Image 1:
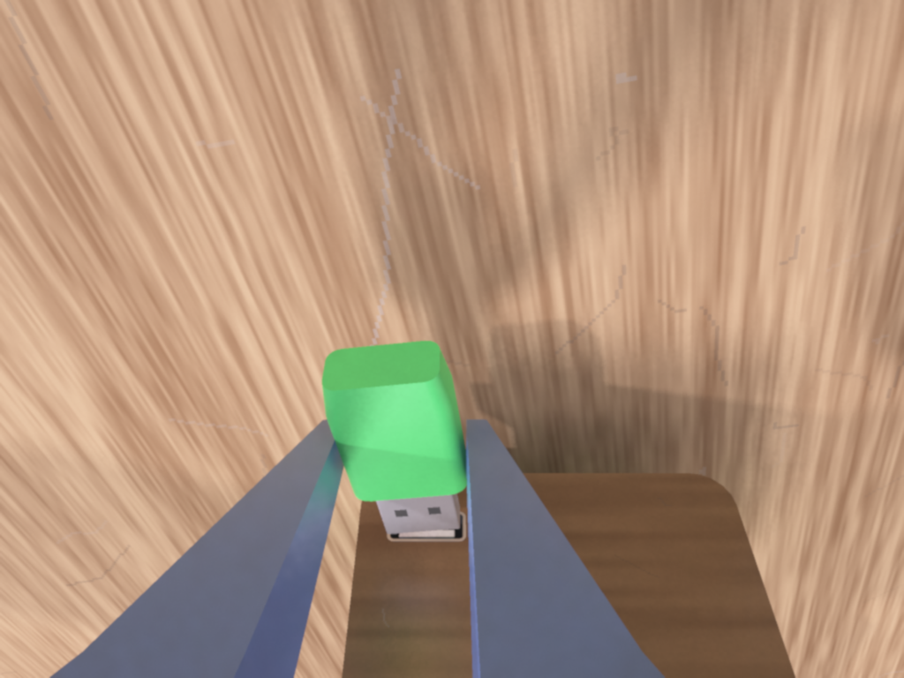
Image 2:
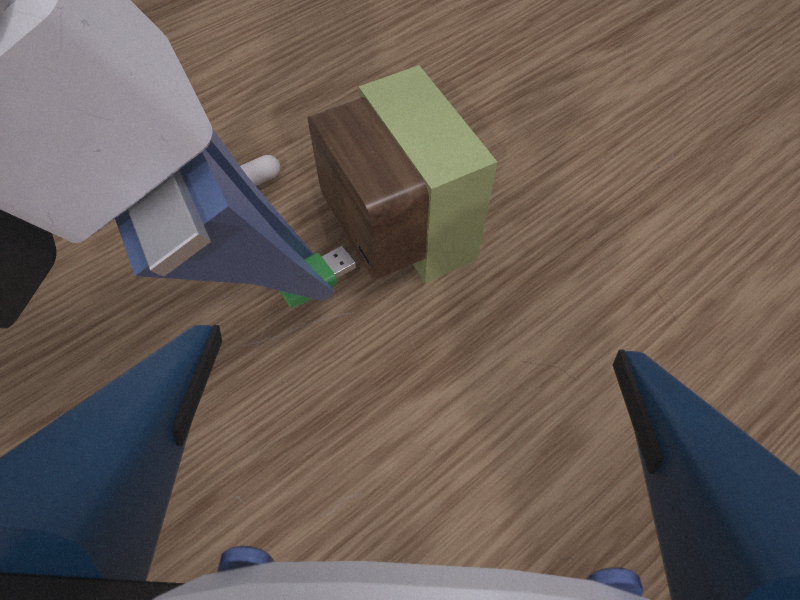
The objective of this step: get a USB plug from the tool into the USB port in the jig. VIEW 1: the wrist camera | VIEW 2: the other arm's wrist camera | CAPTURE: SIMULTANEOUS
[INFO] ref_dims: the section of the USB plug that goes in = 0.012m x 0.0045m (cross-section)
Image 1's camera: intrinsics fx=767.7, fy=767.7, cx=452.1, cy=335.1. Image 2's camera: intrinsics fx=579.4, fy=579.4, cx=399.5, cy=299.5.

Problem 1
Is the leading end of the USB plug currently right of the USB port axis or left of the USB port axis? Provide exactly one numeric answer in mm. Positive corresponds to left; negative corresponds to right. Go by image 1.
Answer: 0.5
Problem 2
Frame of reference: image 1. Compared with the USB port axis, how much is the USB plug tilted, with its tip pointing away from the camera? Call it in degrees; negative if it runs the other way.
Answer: 1
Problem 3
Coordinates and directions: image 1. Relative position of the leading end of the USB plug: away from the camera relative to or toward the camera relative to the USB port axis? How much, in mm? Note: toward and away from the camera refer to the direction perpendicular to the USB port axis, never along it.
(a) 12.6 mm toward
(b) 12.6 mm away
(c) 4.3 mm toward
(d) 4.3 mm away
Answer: c
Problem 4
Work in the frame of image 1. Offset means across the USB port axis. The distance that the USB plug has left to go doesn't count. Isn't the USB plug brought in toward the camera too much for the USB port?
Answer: Yes
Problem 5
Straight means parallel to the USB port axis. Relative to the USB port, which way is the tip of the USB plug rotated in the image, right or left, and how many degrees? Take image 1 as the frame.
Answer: Right, 8 degrees
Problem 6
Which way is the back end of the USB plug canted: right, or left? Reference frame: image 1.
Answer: It's canted left.
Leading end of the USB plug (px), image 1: [423, 520]
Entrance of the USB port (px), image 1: [426, 526]
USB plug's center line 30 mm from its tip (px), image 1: [389, 396]
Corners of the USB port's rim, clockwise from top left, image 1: [391, 514], [462, 514], [463, 538], [389, 538]
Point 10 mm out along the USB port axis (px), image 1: [425, 490]
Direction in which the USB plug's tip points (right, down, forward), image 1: [0.13, 0.73, 0.67]
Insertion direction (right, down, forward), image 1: [0.00, 0.76, 0.65]
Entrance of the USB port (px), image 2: [364, 255]
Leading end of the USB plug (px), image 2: [349, 256]
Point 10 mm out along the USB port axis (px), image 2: [345, 263]
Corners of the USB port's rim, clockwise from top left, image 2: [358, 242], [369, 261], [370, 267], [358, 248]
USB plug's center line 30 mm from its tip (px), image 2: [293, 286]
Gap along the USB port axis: 7.7 mm
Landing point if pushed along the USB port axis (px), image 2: [363, 250]
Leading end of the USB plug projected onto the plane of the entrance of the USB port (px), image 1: [424, 547]
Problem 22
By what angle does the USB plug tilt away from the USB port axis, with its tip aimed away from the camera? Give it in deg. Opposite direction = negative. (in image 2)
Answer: 6
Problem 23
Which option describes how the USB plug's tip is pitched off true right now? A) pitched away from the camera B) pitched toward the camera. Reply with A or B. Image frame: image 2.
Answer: A
